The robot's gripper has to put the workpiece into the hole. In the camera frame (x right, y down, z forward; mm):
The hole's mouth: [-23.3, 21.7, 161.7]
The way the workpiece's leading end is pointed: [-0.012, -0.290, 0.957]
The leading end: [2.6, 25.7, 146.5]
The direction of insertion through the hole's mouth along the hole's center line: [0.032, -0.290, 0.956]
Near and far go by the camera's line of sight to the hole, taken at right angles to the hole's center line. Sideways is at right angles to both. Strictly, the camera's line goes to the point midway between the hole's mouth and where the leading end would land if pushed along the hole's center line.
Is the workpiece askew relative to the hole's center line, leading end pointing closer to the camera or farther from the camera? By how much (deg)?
Farther, 1°

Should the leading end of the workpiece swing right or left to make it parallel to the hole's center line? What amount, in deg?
Right, 2°

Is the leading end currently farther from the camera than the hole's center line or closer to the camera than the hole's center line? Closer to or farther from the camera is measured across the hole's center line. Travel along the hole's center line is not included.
Closer

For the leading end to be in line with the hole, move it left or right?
Left
